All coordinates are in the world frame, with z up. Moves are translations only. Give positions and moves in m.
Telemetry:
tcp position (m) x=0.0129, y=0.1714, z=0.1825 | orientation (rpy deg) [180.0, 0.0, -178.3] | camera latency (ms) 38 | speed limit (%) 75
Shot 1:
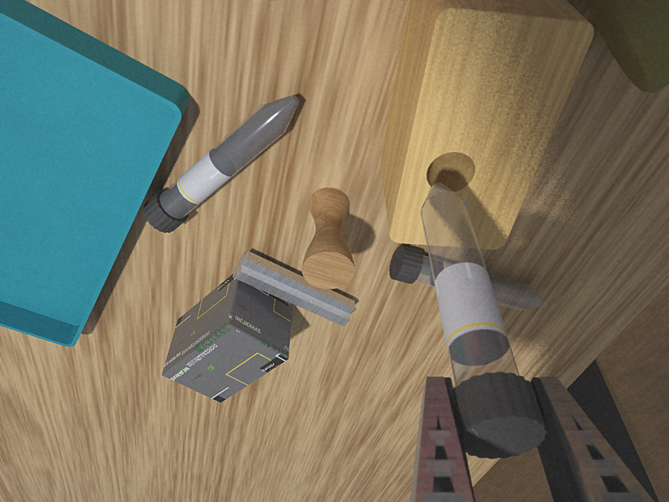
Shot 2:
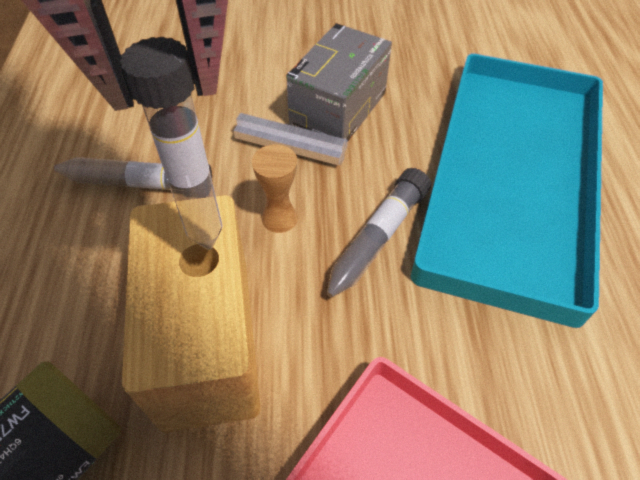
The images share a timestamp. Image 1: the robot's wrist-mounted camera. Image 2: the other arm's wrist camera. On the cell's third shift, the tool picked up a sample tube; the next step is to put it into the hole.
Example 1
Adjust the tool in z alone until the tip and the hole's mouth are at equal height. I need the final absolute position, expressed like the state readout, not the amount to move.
x=0.0129, y=0.1714, z=0.1746
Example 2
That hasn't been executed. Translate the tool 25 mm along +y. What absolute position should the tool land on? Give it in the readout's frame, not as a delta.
x=0.0129, y=0.1964, z=0.1825
